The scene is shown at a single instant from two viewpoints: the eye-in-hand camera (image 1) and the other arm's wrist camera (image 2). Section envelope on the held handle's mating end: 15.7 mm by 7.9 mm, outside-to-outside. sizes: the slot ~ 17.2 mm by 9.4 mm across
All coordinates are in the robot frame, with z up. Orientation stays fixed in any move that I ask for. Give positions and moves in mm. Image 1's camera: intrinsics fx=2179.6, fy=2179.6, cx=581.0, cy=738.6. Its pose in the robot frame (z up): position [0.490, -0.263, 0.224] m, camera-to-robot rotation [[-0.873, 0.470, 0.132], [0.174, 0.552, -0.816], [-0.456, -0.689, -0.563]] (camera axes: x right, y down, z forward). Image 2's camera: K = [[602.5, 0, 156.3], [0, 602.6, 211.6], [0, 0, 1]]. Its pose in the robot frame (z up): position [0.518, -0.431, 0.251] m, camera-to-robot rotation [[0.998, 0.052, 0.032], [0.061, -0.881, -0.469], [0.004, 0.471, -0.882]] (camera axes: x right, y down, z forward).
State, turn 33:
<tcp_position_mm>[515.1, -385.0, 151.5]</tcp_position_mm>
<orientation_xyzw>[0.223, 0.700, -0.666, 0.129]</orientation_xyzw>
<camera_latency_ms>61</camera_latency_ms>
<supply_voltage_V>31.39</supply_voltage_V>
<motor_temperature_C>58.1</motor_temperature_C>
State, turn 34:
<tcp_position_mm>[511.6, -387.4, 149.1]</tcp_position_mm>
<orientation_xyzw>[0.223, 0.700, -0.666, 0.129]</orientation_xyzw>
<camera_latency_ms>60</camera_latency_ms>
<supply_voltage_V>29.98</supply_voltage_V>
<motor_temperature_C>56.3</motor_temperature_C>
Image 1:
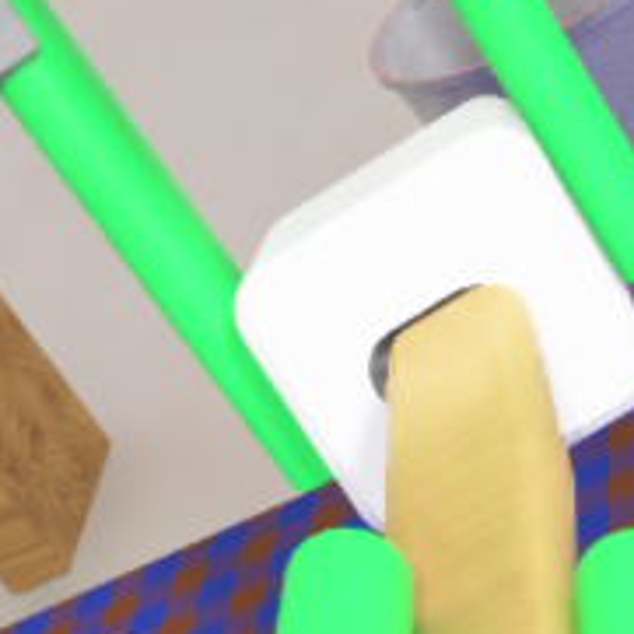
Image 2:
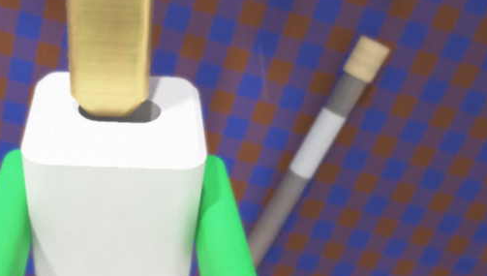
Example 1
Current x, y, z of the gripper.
[511.6, -387.4, 149.1]
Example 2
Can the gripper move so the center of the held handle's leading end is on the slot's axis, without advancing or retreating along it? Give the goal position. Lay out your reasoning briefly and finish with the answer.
Now at [511.6, -387.4, 149.1]
Move by [2.2, 0.2, -0.7]
x: 511.6 + 2.2 = 513.8
y: -387.4 + 0.2 = -387.2
z: 149.1 - 0.7 = 148.4
So: [513.8, -387.2, 148.4]
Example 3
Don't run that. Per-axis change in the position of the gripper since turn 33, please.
[-3.5, -2.4, -2.4]
